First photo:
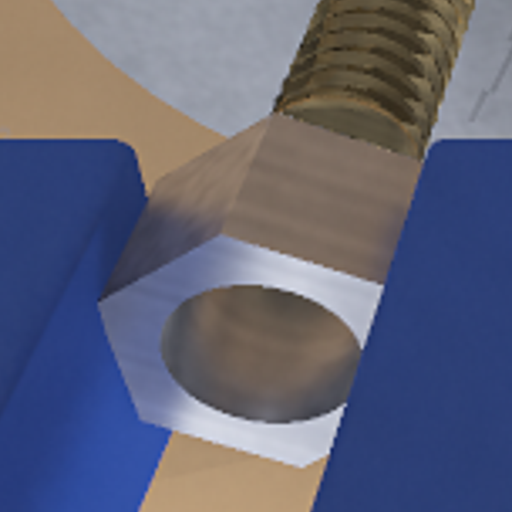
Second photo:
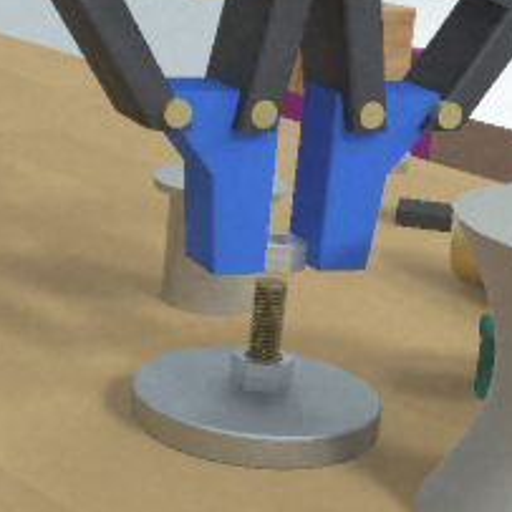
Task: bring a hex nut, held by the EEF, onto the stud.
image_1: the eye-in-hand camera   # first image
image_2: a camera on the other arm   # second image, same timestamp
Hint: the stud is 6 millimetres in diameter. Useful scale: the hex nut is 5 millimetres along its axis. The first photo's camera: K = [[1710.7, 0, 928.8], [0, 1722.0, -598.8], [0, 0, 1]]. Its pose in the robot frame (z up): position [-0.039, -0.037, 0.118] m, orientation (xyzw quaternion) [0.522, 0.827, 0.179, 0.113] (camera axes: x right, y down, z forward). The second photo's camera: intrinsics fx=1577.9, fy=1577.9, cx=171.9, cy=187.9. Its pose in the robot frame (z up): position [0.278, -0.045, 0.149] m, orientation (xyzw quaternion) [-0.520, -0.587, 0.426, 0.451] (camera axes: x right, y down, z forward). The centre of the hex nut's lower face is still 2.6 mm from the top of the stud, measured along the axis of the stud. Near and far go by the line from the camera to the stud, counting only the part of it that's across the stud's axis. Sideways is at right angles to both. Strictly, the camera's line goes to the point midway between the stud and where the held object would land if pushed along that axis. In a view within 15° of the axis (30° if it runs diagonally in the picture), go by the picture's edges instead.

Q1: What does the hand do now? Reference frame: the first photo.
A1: It's lined up and straight, so guide it straight on.
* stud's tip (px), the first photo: (337, 161)
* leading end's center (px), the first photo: (313, 222)
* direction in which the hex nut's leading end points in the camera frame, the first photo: [0.00, -0.41, 0.91]
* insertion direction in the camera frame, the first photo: [0.00, -0.41, 0.91]
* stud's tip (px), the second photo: (271, 281)
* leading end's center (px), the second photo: (272, 267)
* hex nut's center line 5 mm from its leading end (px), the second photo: (275, 239)
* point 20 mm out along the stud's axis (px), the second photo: (283, 169)
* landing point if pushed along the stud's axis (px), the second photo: (271, 281)
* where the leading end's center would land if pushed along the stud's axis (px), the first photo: (337, 162)

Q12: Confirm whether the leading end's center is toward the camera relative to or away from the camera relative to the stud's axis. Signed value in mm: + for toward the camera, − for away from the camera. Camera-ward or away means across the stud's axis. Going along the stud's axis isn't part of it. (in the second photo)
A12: 0.1

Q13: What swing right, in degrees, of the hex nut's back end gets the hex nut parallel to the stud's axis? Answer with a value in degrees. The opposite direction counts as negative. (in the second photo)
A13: 0
